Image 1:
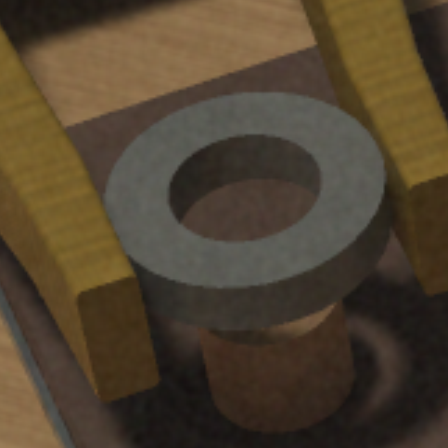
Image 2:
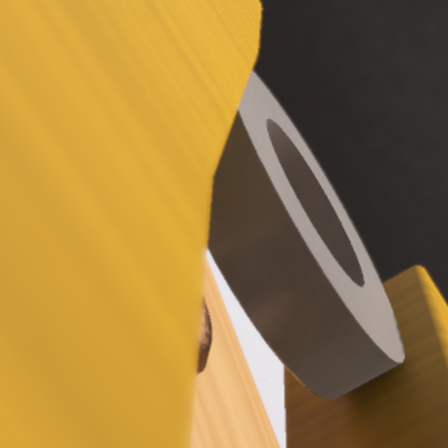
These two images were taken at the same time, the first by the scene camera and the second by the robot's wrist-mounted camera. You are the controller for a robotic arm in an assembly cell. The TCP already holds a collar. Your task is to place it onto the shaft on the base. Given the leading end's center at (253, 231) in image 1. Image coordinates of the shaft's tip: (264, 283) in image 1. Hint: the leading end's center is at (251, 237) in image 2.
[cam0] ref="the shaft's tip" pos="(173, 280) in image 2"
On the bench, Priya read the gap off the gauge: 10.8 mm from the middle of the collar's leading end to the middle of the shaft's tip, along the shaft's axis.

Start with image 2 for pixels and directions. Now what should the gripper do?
It's lined up and straight, so push it straight on.
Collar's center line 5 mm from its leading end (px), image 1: (248, 207)
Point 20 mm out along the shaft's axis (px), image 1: (245, 184)
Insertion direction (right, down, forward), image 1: [0.03, 0.70, 0.71]
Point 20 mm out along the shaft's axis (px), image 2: (317, 198)
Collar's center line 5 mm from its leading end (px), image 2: (287, 217)
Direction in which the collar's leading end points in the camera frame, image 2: [-0.85, 0.51, 0.12]
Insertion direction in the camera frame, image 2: [-0.85, 0.51, 0.12]
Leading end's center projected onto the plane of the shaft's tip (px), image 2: (174, 281)
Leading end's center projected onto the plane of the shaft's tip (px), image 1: (263, 284)
